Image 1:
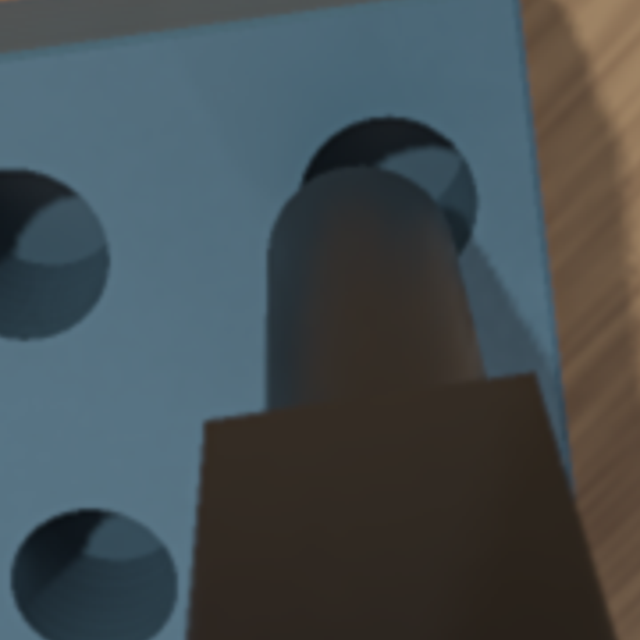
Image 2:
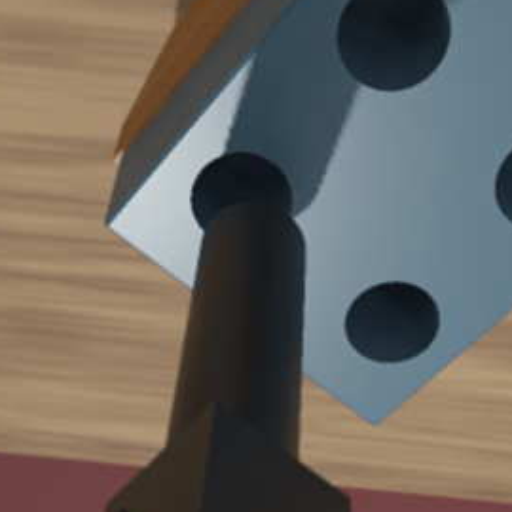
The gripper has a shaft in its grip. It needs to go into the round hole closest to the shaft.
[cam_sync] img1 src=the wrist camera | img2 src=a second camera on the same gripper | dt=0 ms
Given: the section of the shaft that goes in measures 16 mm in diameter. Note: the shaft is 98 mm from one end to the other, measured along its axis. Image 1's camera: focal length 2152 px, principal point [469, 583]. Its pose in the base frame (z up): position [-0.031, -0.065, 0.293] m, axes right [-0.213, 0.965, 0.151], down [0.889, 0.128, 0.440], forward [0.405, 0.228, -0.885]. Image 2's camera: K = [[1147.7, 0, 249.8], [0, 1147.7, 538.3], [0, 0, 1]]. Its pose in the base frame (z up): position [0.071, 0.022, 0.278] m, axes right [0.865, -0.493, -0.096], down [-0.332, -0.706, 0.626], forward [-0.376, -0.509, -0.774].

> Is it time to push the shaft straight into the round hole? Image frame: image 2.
Not yet. Move the shaft 2.3 mm left and 1.4 mm toward the camera. Then slide it straight in.
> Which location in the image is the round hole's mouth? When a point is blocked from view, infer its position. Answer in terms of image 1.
[388, 205]
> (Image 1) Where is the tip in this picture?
[361, 258]
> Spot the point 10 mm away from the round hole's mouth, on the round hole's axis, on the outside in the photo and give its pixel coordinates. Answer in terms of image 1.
[391, 239]
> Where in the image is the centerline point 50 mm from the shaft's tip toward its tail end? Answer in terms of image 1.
[387, 493]
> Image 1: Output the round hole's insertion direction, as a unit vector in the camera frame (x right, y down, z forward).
[-0.06, -0.45, 0.89]
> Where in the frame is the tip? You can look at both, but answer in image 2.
[253, 251]
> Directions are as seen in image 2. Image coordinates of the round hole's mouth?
[241, 201]
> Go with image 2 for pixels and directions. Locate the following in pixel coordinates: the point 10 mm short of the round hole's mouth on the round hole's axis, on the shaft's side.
[239, 231]
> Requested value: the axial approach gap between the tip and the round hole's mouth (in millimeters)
13.1 mm
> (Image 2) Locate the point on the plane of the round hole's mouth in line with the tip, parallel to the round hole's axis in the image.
[255, 210]
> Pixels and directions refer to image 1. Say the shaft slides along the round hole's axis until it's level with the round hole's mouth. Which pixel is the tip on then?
[359, 212]
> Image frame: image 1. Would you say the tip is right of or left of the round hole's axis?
Left
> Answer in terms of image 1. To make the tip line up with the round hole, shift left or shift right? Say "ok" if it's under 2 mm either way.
Right
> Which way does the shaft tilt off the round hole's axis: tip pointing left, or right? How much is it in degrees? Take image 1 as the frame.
Left, 1°
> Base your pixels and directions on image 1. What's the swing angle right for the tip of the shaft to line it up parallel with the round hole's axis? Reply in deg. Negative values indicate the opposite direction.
1
